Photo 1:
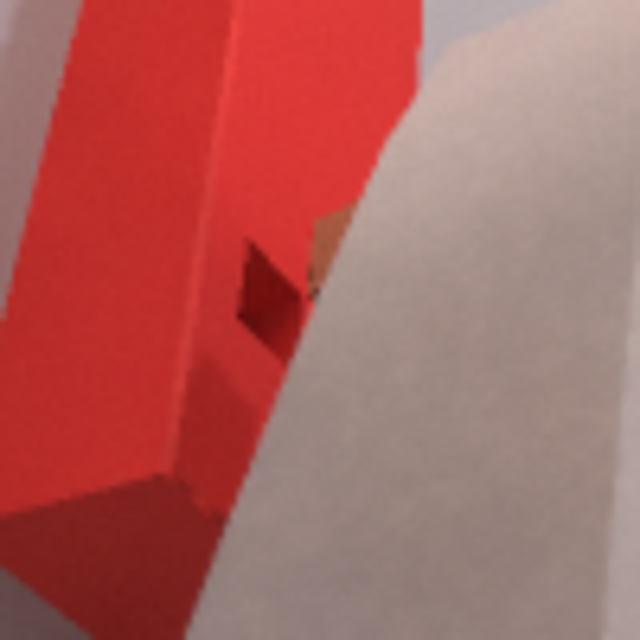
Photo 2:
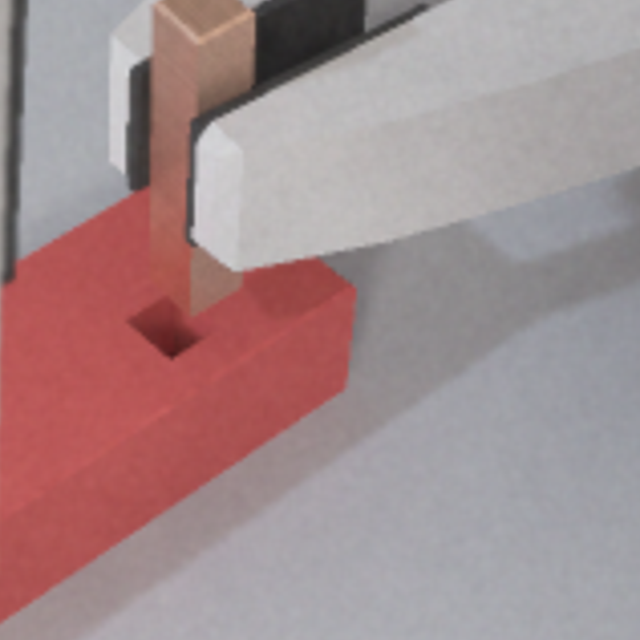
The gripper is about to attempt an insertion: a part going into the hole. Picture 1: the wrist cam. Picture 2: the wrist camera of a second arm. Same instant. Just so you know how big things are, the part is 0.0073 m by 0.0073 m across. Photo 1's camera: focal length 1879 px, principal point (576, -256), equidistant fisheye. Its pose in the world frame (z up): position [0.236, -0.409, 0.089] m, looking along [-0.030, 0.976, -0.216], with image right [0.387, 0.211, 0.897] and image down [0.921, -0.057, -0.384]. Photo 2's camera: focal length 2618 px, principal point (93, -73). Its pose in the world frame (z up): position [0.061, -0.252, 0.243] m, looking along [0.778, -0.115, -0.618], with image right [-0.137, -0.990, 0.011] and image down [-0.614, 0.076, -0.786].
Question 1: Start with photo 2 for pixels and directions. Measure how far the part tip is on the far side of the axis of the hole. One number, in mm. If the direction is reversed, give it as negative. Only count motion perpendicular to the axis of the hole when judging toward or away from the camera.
0.3
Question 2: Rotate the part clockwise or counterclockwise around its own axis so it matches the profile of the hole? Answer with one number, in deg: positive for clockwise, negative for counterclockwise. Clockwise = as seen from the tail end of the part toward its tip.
-3.9
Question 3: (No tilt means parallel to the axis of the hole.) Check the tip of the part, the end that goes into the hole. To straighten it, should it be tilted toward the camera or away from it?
Toward the camera
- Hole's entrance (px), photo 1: (272, 307)
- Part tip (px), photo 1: (335, 292)
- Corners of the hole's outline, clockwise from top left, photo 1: (248, 236), (304, 298), (296, 379), (237, 317)
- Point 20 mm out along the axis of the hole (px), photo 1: (522, 223)
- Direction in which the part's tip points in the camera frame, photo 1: [-0.87, 0.47, 0.18]
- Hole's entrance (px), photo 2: (173, 324)
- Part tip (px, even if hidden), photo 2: (195, 284)
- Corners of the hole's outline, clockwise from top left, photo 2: (125, 321), (176, 289), (221, 327), (170, 360)
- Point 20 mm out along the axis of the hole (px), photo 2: (178, 195)
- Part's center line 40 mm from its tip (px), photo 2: (203, 32)
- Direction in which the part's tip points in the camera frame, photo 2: [0.01, 0.73, 0.69]
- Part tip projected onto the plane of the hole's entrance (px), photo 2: (193, 323)
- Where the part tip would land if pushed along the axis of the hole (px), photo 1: (260, 316)
